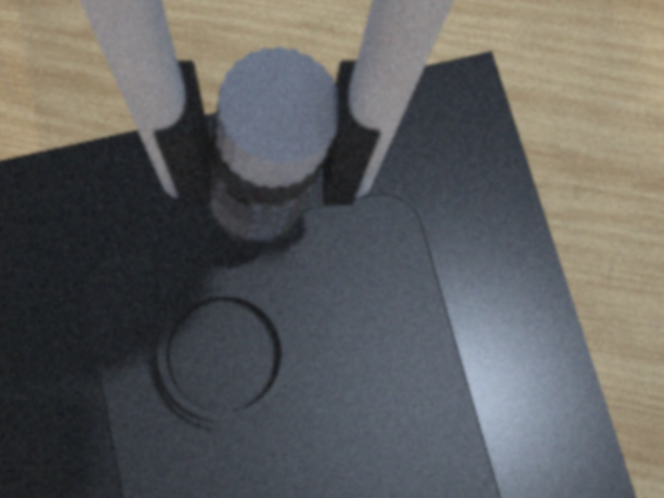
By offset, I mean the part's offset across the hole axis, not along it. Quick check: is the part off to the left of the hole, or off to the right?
It's off to the right.
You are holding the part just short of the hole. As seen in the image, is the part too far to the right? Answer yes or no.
Yes
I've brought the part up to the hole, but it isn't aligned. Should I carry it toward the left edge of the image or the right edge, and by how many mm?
The left edge, 6.8 mm
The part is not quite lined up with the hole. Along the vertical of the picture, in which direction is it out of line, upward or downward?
Upward
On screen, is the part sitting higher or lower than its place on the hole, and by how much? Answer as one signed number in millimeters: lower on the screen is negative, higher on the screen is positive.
+33.1 mm
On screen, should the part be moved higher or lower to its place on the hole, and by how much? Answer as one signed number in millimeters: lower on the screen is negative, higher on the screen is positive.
-33.1 mm
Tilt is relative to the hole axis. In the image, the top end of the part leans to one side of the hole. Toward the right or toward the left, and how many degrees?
Toward the right, 5.4°
